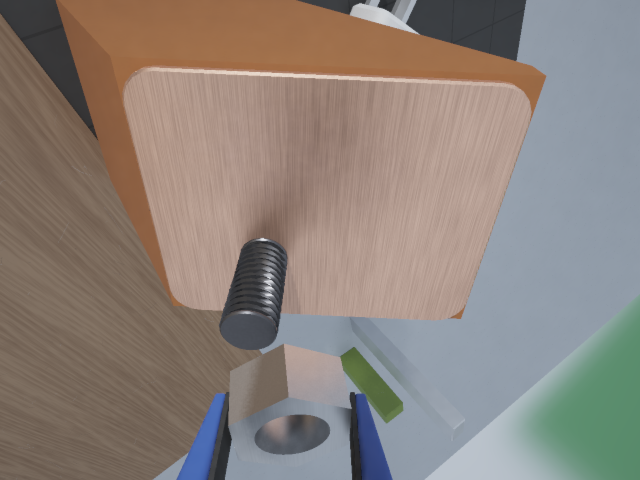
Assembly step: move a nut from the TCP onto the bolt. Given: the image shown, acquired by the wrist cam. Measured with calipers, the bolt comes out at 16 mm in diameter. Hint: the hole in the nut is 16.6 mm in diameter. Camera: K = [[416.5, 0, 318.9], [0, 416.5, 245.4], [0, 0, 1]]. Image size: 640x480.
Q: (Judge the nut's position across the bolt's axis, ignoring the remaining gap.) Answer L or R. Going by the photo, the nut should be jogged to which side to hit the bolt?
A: L
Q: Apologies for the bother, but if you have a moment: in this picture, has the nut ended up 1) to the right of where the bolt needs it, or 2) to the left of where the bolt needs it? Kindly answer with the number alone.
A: 1
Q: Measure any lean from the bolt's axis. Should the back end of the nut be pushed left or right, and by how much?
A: Left, 10°
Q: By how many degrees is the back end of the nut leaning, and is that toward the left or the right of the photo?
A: 10°, toward the right.
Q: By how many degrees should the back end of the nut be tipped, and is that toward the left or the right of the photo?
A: 10°, toward the left.
